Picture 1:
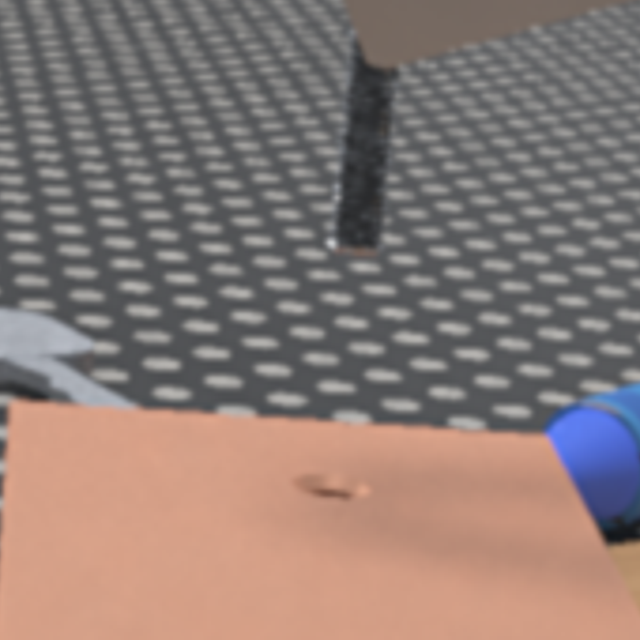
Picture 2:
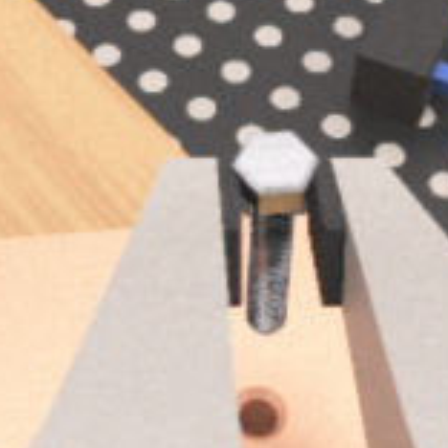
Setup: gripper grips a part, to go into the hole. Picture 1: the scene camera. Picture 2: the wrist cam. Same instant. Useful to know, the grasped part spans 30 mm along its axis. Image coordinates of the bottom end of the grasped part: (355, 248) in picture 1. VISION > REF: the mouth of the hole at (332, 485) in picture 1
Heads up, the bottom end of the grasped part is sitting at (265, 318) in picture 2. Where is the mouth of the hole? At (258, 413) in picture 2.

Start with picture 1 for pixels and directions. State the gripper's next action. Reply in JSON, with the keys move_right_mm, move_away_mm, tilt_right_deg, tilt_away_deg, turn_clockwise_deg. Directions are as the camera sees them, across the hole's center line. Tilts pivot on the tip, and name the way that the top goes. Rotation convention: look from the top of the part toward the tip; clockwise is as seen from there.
{"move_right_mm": 0.0, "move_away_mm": 0.0, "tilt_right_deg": 0, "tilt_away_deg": 0, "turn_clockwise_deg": 0}

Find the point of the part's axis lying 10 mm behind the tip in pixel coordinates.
(365, 138)

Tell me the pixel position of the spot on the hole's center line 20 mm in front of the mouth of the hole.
(352, 271)

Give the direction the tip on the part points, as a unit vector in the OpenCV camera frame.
[-0.10, 0.97, 0.20]

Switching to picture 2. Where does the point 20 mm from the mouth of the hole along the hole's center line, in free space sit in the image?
(264, 327)

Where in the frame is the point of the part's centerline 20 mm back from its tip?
(272, 217)

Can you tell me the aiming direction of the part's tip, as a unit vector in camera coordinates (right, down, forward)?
[0.01, 0.72, 0.69]

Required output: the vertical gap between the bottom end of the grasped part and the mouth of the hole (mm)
22.1

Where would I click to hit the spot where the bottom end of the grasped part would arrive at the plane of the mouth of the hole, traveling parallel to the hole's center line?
(258, 413)

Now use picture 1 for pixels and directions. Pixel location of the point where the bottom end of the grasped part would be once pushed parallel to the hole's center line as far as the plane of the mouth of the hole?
(332, 485)
